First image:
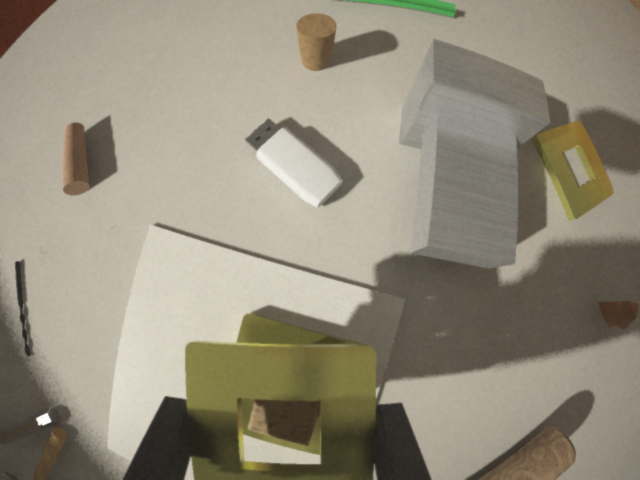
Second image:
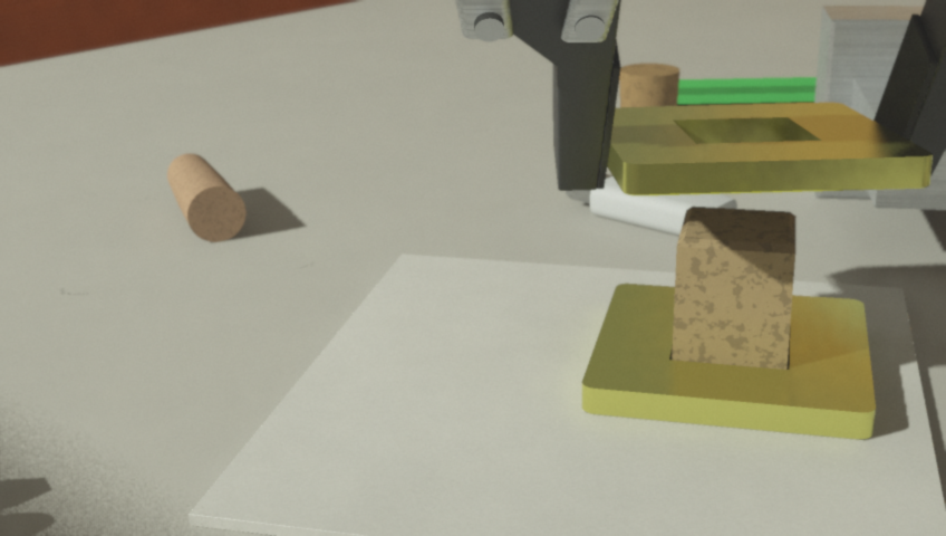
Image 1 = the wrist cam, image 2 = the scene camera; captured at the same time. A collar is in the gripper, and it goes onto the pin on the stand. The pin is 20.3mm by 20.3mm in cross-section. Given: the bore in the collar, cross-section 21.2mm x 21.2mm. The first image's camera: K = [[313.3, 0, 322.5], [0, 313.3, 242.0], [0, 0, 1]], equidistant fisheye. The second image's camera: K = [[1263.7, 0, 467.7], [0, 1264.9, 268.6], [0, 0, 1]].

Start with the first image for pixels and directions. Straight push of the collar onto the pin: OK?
Not yet. Swing the collar's rear end 4 degrees further from the camera, pivoting on its leading end. Twist it 16 degrees clockwise, as seen from its rear end. Then guide it straight on.
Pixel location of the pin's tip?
(285, 413)
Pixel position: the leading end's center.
(280, 430)
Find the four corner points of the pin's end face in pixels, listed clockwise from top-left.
(264, 380), (320, 395), (305, 443), (251, 428)
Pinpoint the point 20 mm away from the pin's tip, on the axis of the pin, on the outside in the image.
(278, 442)
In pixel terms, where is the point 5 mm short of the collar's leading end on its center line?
(279, 437)
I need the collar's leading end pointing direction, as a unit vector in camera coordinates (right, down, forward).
[-0.03, 0.22, 0.98]
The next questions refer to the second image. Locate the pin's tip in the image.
(738, 224)
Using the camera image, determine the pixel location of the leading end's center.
(742, 159)
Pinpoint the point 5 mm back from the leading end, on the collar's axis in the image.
(743, 131)
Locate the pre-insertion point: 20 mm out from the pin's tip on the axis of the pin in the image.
(745, 116)
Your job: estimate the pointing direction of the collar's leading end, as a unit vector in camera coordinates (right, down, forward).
[0.02, 0.95, 0.30]
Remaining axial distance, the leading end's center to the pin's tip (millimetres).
12 mm
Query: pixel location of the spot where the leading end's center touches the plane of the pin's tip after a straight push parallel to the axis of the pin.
(738, 224)
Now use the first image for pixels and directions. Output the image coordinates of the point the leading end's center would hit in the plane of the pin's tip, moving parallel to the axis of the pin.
(284, 414)
